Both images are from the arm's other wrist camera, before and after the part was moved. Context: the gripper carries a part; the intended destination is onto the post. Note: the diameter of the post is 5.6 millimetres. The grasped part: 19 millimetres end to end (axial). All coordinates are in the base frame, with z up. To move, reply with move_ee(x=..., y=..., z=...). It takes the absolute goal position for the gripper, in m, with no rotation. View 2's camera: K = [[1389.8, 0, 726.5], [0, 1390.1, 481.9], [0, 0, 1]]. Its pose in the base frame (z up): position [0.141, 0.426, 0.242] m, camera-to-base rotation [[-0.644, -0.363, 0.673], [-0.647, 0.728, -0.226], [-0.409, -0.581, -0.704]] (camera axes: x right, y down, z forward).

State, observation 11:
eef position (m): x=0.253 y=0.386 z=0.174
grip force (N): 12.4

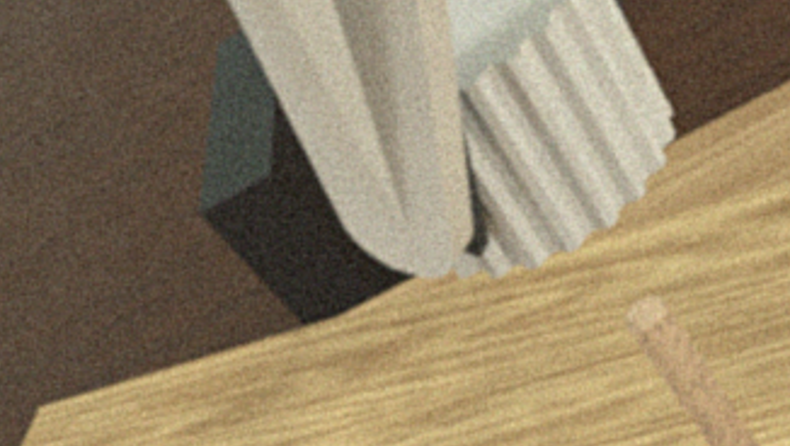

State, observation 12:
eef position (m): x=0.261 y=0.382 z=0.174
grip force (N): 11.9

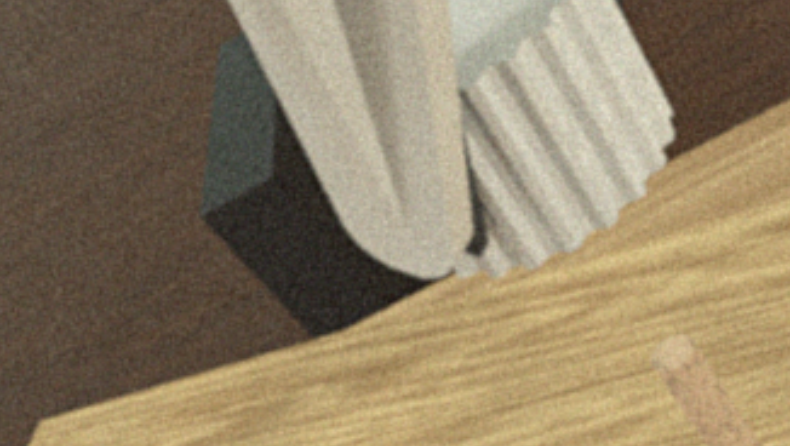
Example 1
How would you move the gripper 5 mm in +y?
move_ee(x=0.261, y=0.387, z=0.174)
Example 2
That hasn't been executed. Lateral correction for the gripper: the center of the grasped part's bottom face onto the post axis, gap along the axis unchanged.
move_ee(x=0.260, y=0.382, z=0.174)
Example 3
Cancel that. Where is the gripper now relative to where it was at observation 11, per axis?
x=0.008 y=-0.004 z=0.000
